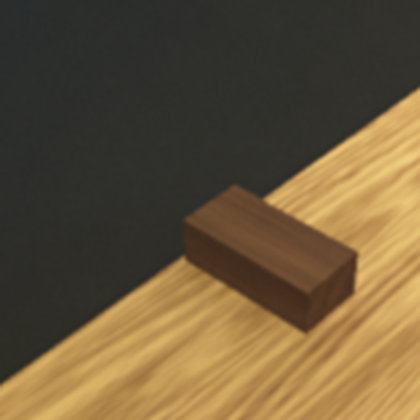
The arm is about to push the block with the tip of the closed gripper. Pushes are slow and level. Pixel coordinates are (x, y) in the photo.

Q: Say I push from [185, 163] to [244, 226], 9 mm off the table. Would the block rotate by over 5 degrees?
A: No
